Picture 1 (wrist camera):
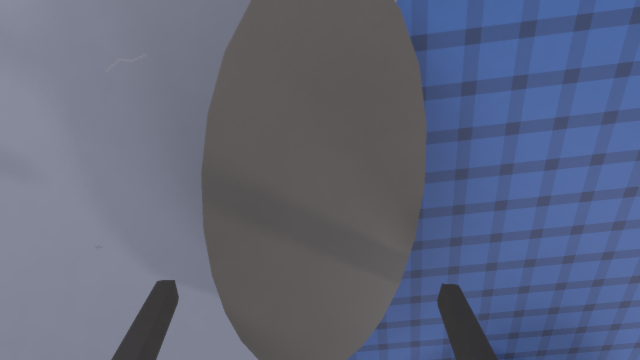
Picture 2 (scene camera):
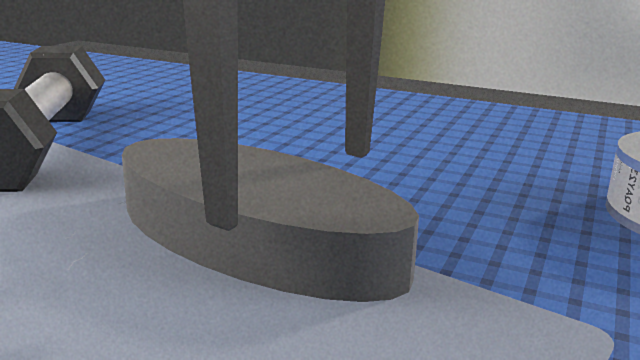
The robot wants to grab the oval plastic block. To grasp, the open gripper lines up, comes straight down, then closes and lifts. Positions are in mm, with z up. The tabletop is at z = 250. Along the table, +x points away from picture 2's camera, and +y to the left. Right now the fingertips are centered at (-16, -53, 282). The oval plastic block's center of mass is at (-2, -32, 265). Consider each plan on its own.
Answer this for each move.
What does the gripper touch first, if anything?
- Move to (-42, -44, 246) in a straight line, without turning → The oval plastic block
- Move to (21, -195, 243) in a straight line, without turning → The oval plastic block
